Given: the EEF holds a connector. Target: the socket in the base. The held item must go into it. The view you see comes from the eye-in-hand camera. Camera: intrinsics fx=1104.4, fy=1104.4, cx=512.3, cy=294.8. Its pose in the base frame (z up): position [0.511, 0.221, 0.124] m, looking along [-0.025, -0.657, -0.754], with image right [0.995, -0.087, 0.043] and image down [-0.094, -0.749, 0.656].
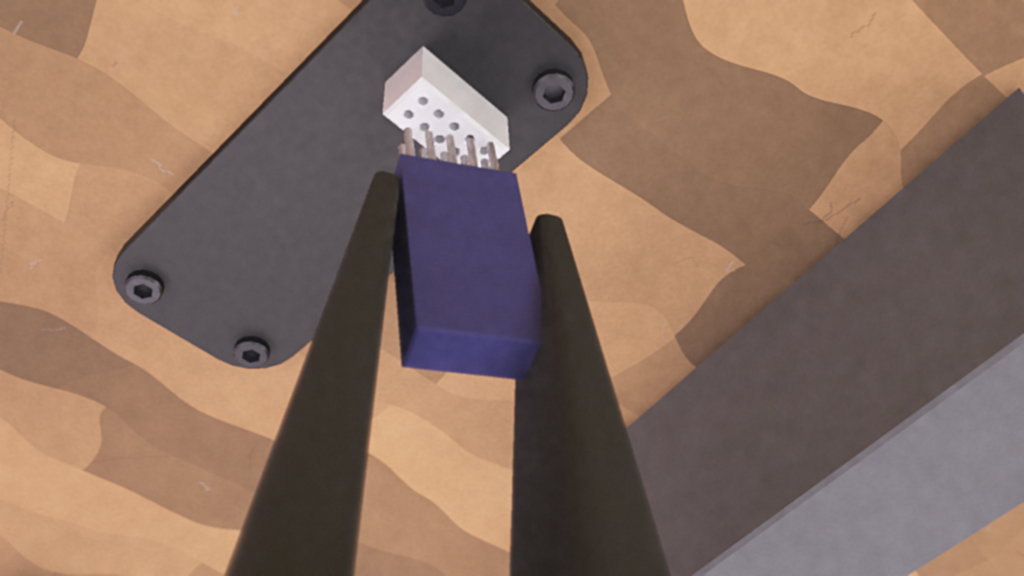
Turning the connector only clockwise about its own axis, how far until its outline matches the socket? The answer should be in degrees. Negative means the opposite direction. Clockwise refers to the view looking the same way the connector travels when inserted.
28
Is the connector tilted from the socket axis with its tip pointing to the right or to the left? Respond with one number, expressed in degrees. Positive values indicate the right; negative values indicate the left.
-5
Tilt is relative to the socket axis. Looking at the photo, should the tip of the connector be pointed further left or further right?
It should be pointed further right.
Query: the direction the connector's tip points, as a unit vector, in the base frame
[-0.08, 0.09, -0.99]
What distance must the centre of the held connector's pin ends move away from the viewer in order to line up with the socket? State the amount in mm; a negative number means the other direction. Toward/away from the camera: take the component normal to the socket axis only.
0.0
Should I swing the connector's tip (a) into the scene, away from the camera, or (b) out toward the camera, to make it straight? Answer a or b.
a
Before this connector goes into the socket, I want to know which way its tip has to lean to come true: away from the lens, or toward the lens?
Away from the lens
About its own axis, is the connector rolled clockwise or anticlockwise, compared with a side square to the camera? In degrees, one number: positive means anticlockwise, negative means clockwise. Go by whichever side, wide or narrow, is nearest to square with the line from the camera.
-22
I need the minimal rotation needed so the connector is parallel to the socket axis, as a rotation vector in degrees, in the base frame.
[-5, -5, 0]
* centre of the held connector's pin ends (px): (446, 145)
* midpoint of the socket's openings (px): (447, 133)
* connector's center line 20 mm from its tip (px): (463, 261)
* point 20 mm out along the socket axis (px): (446, 235)
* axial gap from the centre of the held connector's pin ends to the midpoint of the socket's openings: 2.6 mm
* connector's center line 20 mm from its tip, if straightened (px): (446, 250)
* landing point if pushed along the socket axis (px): (446, 134)
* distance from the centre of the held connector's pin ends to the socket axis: 0.0 mm
